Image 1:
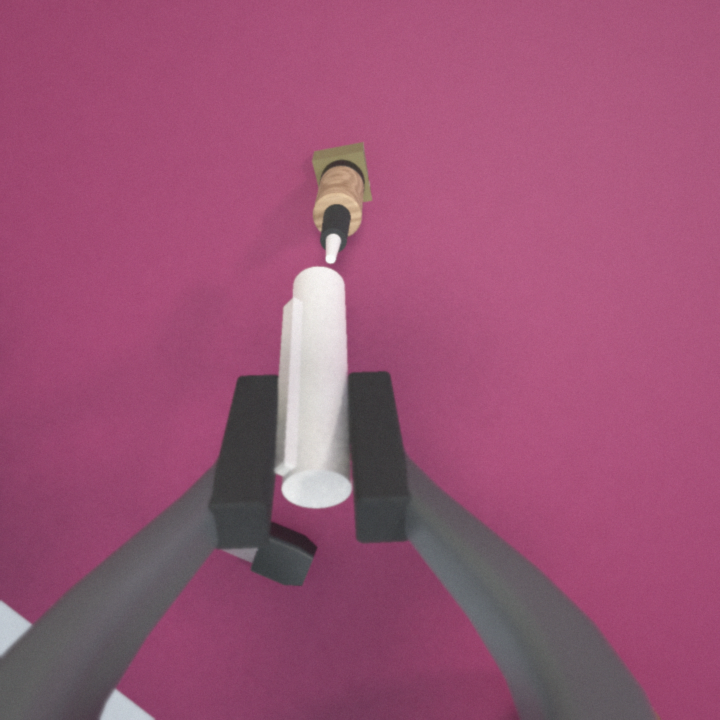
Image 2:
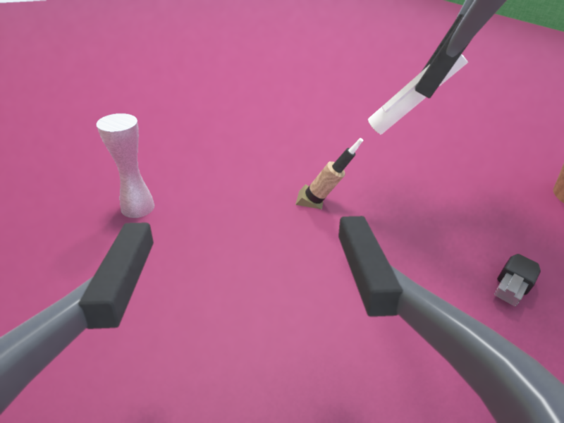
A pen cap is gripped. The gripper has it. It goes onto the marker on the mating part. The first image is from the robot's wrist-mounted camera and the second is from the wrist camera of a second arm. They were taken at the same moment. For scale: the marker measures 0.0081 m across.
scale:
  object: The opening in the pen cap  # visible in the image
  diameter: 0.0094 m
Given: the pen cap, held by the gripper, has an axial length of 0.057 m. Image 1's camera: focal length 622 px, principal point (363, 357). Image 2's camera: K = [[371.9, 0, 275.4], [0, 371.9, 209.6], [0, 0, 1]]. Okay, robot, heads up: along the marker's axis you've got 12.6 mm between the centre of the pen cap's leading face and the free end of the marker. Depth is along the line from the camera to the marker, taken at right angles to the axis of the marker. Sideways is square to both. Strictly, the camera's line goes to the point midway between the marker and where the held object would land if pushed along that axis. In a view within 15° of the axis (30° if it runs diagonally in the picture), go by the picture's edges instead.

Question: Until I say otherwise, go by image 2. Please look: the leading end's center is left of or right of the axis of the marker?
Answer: right

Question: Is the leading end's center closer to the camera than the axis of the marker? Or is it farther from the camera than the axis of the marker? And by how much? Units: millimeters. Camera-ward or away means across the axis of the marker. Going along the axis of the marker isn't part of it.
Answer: 1.8 mm closer

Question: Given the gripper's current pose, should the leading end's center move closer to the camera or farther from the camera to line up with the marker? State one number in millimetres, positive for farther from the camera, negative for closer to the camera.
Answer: +1.8

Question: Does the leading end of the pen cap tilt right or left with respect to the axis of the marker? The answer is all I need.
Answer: left

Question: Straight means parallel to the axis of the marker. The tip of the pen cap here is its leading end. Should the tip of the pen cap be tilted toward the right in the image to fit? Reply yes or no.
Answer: yes
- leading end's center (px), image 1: (319, 286)
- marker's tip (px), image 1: (330, 259)
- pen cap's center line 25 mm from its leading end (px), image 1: (318, 360)
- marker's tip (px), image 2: (361, 139)
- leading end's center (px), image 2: (375, 126)
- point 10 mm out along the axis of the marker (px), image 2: (371, 127)
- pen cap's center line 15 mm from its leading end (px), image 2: (395, 109)
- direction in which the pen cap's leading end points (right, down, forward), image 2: [-0.63, 0.54, 0.56]
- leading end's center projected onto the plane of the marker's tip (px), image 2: (362, 141)
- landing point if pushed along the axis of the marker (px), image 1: (323, 262)
